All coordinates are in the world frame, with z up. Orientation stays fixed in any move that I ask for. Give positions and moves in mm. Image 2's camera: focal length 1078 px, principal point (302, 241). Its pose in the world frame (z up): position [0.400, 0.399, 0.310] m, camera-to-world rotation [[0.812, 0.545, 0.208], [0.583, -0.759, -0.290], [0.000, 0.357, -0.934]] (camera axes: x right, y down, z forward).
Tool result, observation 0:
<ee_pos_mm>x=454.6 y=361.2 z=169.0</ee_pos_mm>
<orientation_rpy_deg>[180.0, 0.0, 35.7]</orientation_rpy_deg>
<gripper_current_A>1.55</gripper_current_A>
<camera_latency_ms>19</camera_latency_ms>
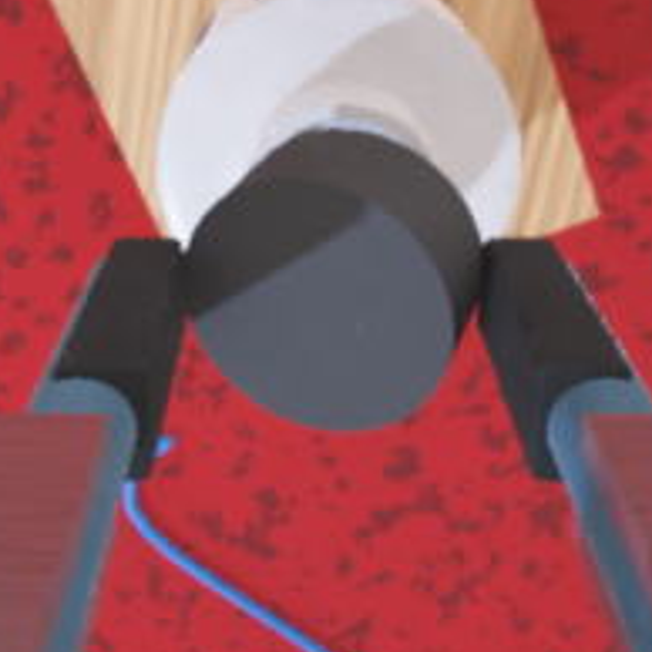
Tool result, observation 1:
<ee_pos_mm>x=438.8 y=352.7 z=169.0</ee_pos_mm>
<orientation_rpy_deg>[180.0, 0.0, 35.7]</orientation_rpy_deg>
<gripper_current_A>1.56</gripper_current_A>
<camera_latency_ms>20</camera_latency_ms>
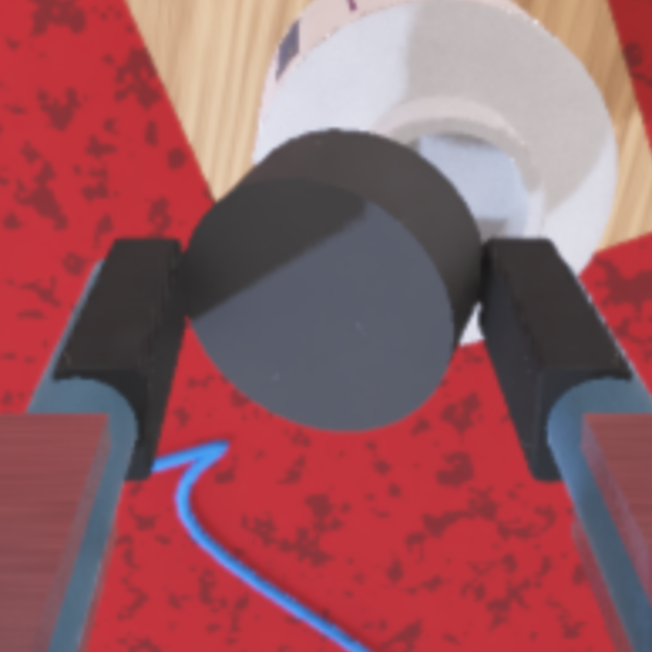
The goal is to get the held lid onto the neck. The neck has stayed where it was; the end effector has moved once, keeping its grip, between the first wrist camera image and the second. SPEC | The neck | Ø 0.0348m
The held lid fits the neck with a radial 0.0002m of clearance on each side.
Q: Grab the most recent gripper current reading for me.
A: 1.56 A

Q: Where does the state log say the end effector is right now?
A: x=438.8 y=352.7 z=169.0

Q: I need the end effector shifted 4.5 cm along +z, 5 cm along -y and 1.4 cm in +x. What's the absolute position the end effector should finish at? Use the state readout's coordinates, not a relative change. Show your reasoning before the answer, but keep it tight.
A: Now at x=438.8 y=352.7 z=169.0
Move by x=14.0 y=-50.0 z=45.0
x: 438.8 + 14.0 = 452.8
y: 352.7 - 50.0 = 302.7
z: 169.0 + 45.0 = 214.0
So: x=452.8 y=302.7 z=214.0

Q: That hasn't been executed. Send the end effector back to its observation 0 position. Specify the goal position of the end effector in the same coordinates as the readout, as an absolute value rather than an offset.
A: x=454.6 y=361.2 z=169.0
